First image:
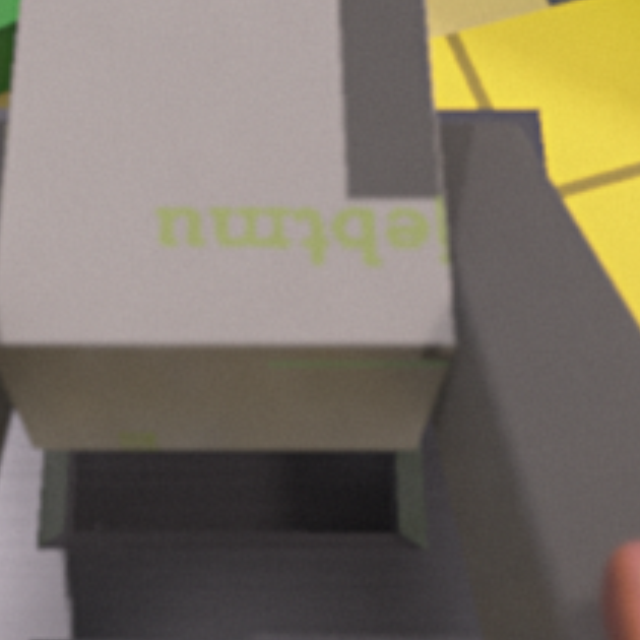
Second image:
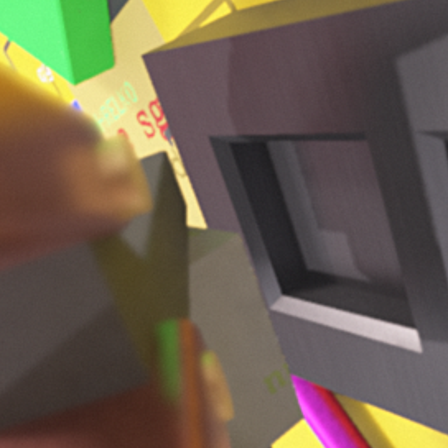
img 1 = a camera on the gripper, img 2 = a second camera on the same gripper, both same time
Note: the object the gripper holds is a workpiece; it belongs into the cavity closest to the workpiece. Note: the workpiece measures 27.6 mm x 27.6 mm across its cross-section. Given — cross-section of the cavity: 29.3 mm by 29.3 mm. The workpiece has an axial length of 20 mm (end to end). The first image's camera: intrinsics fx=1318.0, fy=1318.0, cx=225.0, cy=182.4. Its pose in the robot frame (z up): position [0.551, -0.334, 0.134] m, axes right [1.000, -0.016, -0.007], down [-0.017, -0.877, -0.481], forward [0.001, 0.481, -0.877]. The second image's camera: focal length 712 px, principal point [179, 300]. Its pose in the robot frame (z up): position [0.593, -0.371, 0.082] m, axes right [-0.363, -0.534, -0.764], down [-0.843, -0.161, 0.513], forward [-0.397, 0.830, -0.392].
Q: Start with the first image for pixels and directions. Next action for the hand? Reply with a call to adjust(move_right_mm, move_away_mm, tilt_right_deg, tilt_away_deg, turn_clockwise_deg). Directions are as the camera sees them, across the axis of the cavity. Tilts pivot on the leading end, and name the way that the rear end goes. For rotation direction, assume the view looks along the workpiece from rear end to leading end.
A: adjust(0.5, 0.4, 0, 0, 0)
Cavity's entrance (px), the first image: [232, 365]
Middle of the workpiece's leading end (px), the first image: [224, 276]
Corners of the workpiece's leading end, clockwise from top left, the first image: [58, 123], [393, 123], [414, 450], [33, 449]
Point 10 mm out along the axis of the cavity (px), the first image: [231, 322]
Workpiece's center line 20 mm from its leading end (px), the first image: [222, 145]
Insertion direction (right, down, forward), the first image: [0.01, 0.48, 0.88]
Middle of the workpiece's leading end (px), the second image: [210, 309]
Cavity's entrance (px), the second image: [308, 237]
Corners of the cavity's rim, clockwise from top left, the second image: [219, 147], [356, 147], [407, 338], [273, 301]
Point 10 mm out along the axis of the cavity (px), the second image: [260, 270]
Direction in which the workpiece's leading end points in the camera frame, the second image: [0.76, -0.51, 0.39]
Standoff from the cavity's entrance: 20.2 mm
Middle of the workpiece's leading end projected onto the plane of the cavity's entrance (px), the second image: [310, 240]
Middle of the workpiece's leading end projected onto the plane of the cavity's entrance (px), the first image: [226, 369]
